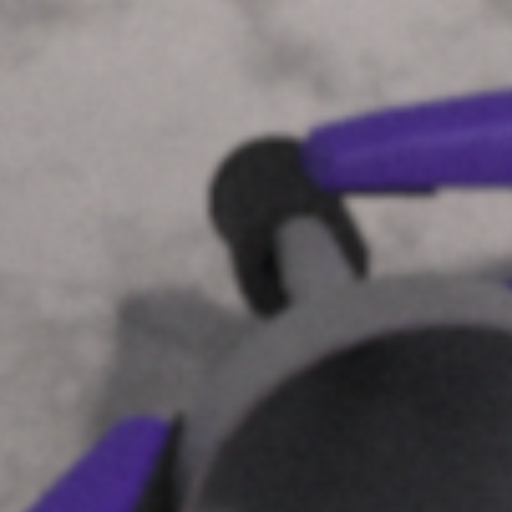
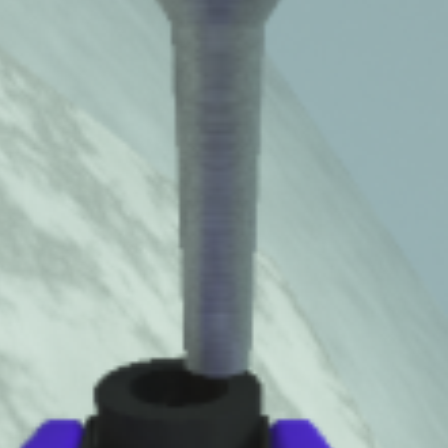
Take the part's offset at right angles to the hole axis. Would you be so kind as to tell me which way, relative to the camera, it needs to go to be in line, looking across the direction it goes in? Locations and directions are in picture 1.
Away from the camera
